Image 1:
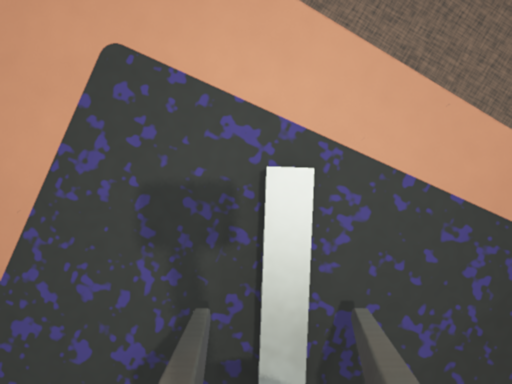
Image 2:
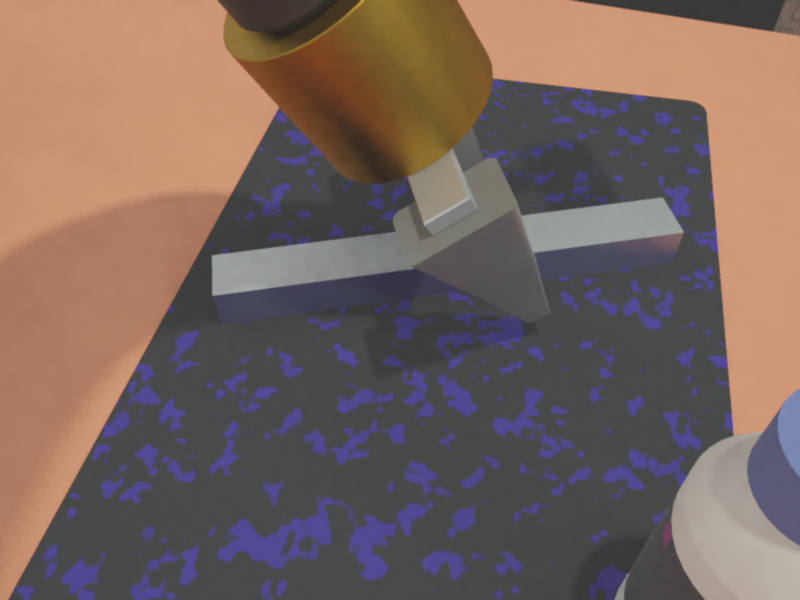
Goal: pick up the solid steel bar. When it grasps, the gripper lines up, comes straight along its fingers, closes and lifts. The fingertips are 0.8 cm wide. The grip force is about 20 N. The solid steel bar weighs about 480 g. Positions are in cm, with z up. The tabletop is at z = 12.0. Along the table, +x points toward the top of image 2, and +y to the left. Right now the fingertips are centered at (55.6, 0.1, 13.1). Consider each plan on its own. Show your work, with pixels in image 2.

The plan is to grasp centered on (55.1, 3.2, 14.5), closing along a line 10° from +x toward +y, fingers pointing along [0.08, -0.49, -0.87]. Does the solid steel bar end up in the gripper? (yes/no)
Open fingertips: (414, 171) and (448, 291)
Their height above the table: 2.5 cm
Way in: clear.
Between the pads: nothing. They close 0.7 cm short of it.
Answer: no

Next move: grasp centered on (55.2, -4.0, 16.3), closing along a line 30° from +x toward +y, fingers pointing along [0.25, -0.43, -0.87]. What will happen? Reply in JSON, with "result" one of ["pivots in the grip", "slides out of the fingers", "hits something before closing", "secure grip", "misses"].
Open fingertips: (575, 138) and (699, 243)
Their height above the table: 4.3 cm
Way in: clear.
Between the pads: nothing. They close 2.8 cm short of it.
Answer: {"result": "misses"}

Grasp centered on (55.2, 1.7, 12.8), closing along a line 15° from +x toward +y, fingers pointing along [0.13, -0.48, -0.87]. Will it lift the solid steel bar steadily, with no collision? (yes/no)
Open fingertips: (443, 204) and (495, 320)
Their height above the table: 0.8 cm
Way in: clear.
The fingers overlap it by 1.3 cm from their tips.
Width at the pads: 2.1 cm
Once gripped, the pads press on it about 5° from head-on.
Weight: about 480 g
Center of mass: (449, 259)
The pads can hold that.
Answer: yes

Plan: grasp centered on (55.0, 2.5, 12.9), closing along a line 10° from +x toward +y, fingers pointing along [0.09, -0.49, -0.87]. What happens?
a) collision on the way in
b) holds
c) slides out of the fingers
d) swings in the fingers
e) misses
Open fingertips: (429, 202) and (465, 321)
Their height above the table: 0.9 cm
Way in: clear.
The fingers overlap it by 1.1 cm from their tips.
Width at the pads: 2.0 cm
Once gripped, the pads press on it head-on.
Weight: about 480 g
Center of mass: (449, 259)
The pads can hold that.
Answer: b

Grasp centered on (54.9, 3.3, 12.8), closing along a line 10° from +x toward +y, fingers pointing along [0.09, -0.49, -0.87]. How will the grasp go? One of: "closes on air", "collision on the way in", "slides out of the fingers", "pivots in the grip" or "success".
Open fingertips: (411, 207) and (444, 326)
Their height above the table: 0.8 cm
Way in: clear.
The fingers overlap it by 1.2 cm from their tips.
Width at the pads: 1.9 cm
Once gripped, the pads press on it head-on.
Weight: about 480 g
Center of mass: (449, 259)
The pads can hold that.
Answer: success
